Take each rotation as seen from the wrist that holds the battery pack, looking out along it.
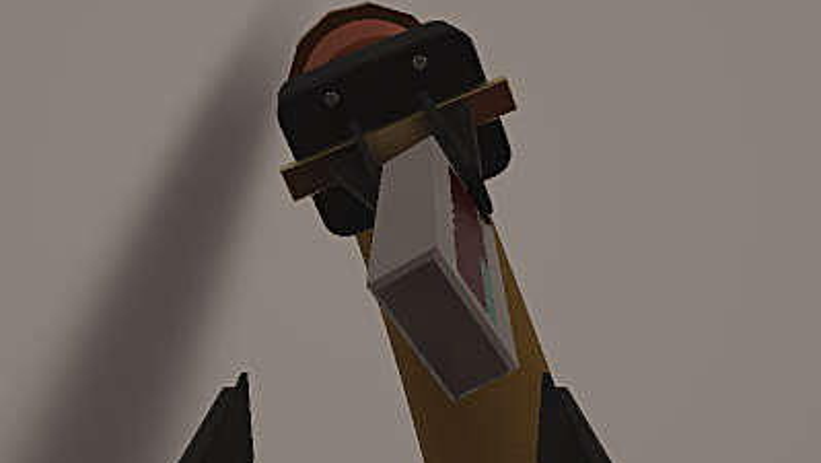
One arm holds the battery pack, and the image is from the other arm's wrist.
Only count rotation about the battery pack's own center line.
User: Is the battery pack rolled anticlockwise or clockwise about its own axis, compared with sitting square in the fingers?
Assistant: clockwise

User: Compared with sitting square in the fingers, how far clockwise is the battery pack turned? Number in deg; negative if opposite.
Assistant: 12
